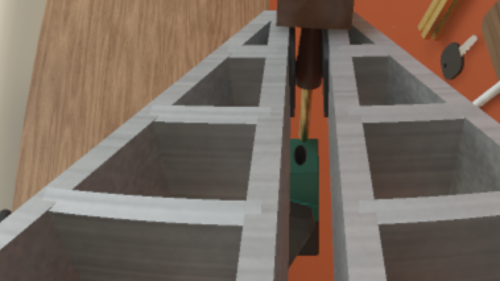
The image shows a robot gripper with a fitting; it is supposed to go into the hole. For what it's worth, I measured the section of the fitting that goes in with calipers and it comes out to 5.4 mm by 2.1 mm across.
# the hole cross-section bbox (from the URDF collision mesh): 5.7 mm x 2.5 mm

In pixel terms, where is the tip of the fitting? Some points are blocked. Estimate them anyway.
[303, 134]

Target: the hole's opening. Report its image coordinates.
[300, 154]

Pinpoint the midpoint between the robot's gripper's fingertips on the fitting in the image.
[308, 39]

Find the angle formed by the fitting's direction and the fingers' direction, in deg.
93°

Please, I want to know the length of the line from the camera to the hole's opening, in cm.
12.1 cm

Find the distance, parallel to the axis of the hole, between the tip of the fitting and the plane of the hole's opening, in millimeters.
0 mm

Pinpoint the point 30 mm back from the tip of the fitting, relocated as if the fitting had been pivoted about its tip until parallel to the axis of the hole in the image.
[301, 14]

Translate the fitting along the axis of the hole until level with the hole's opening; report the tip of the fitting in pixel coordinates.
[303, 135]

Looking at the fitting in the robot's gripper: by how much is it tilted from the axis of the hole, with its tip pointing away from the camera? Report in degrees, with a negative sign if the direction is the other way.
-3

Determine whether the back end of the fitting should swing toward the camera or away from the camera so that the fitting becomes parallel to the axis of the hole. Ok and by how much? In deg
toward, 3°

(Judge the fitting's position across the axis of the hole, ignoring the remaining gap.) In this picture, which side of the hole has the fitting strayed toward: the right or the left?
It has strayed toward the right.

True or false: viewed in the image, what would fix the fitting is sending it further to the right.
False

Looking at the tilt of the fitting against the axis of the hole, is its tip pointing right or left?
left

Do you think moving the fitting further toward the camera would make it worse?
No

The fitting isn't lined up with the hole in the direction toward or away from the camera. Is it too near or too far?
Too far

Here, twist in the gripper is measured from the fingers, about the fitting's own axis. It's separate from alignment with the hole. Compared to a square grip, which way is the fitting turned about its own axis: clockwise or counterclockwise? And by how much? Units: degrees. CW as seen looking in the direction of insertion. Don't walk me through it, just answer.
0°

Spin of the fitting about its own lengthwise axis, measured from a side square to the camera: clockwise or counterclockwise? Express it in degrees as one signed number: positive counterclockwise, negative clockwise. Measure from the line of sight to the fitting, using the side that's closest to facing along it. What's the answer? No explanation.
3

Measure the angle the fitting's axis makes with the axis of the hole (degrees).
5°
